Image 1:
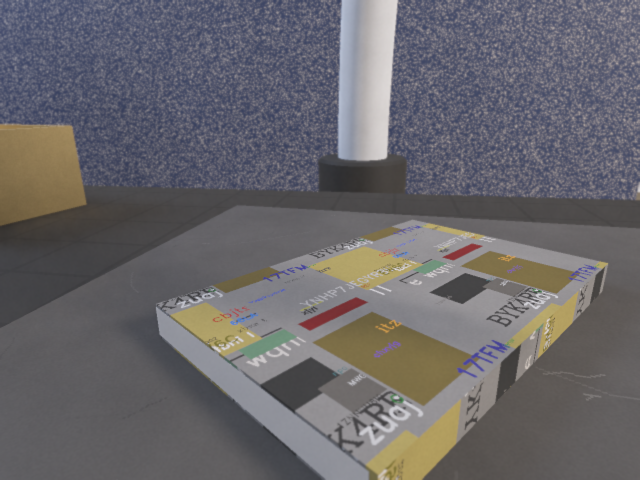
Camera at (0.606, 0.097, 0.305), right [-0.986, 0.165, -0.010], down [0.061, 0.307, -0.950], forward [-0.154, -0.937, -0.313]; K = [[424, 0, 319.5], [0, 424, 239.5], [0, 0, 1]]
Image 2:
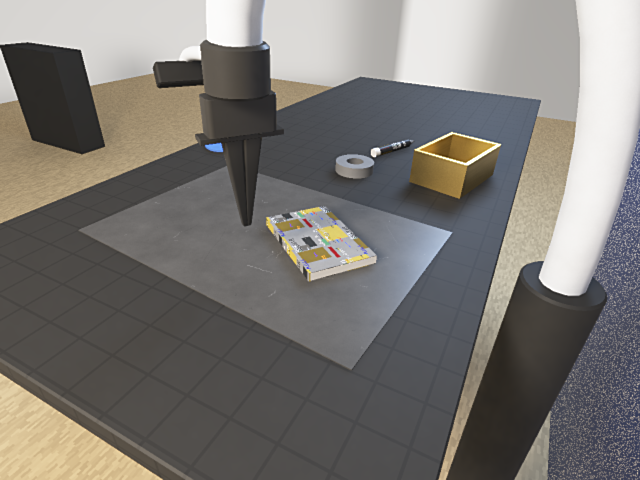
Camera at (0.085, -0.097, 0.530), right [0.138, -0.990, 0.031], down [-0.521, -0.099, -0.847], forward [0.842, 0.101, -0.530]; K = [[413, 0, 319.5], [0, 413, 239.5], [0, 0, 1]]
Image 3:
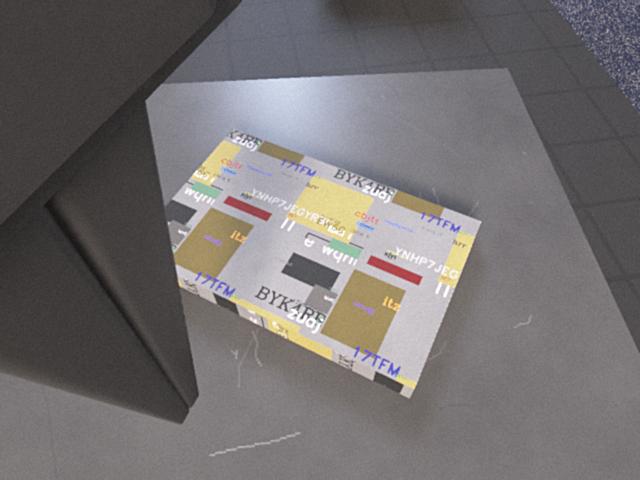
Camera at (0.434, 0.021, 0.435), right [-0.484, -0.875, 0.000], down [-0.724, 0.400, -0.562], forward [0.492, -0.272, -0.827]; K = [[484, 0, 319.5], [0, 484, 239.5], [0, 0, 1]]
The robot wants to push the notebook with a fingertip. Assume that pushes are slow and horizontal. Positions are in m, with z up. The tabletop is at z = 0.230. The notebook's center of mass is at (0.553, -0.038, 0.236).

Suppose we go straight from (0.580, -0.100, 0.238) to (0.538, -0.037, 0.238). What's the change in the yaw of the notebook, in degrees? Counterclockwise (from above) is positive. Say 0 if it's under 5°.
-17
